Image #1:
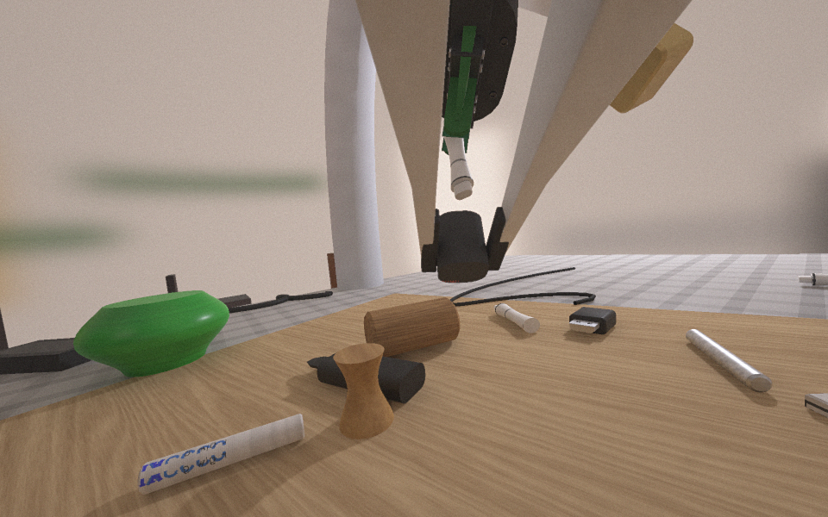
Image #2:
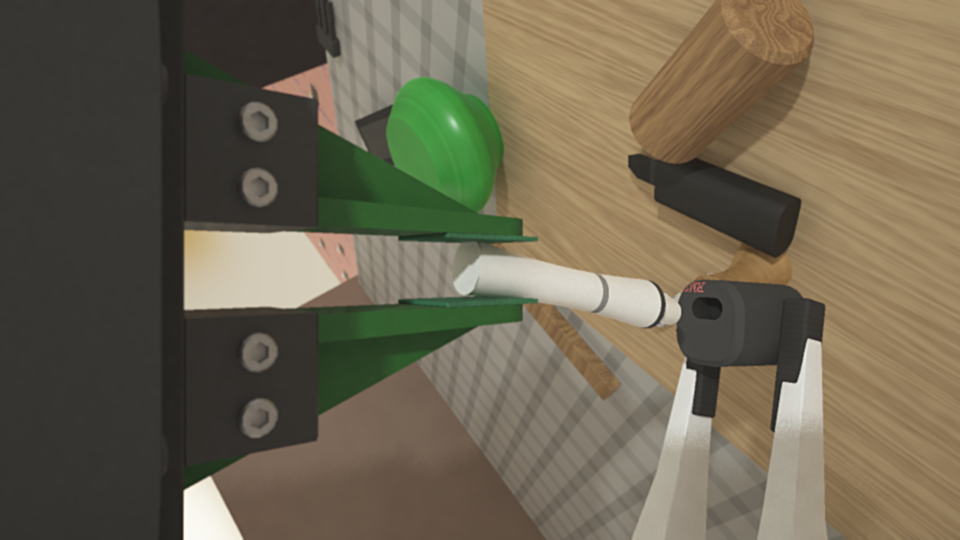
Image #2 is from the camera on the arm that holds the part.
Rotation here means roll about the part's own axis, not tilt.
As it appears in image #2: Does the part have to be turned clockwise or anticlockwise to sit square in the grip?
anticlockwise
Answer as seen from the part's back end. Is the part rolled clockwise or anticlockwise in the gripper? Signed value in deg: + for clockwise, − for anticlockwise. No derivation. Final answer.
29
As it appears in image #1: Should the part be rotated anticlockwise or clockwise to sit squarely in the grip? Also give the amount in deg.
clockwise, 29°
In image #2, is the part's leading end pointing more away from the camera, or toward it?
away
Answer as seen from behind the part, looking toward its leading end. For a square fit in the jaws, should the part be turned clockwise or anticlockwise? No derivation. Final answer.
anticlockwise
